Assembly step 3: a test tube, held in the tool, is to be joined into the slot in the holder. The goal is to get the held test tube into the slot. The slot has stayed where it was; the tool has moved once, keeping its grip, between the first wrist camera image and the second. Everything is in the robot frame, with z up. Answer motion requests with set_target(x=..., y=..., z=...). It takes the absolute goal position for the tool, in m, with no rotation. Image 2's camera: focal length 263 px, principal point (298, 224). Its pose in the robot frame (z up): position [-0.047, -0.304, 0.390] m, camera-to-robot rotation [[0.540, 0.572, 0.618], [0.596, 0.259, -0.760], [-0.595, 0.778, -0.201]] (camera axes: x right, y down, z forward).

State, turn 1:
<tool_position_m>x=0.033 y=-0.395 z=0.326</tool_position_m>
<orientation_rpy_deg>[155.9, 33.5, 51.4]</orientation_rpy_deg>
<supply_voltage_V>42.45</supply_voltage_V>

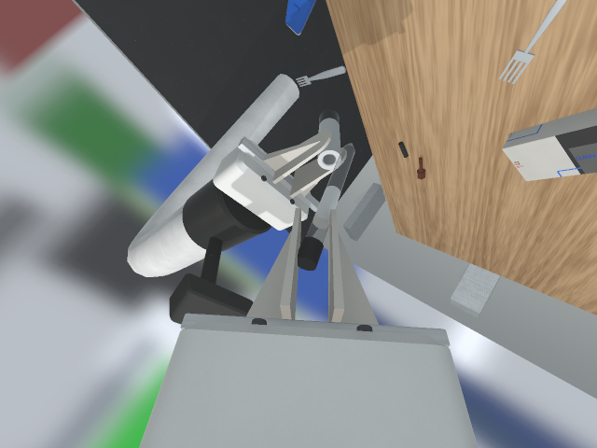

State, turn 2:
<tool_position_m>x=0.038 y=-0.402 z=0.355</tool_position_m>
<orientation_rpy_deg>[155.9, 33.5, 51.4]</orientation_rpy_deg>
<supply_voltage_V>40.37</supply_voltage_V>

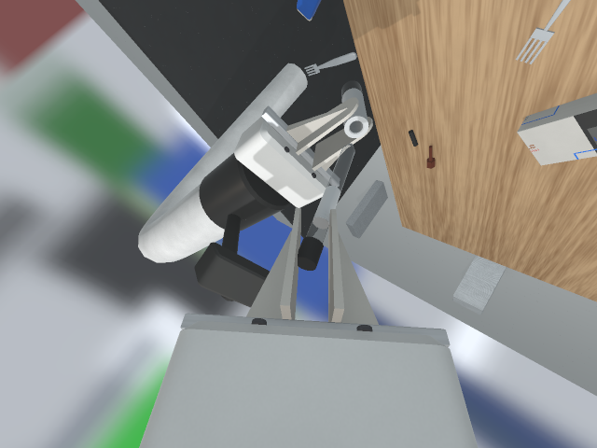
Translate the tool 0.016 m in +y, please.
set_target(x=0.038, y=-0.386, z=0.355)
